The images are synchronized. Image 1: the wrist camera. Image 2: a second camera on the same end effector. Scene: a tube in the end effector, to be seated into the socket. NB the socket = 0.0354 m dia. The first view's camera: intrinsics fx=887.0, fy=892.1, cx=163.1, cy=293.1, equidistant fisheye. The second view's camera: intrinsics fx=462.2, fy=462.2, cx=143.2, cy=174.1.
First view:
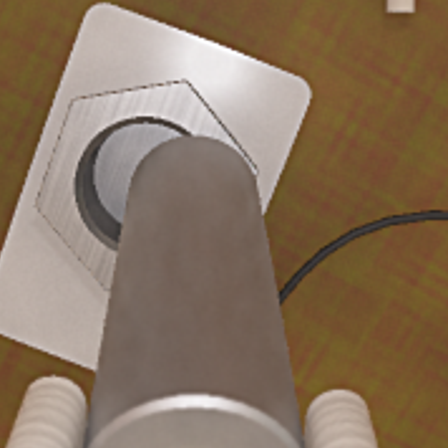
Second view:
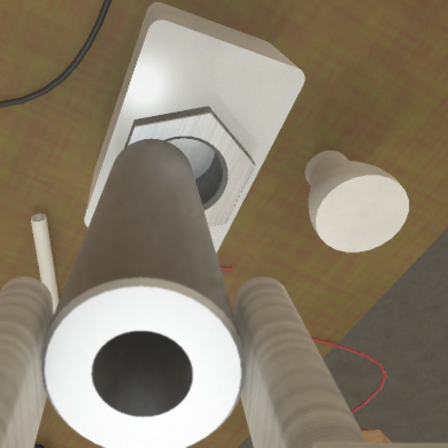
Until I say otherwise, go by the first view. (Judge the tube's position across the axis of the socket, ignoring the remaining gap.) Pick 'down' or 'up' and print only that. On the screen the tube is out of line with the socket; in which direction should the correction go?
up
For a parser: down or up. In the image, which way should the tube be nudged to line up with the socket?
up
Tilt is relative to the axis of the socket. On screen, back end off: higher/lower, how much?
Lower, 12°
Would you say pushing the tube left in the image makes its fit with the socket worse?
No
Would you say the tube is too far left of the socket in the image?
No
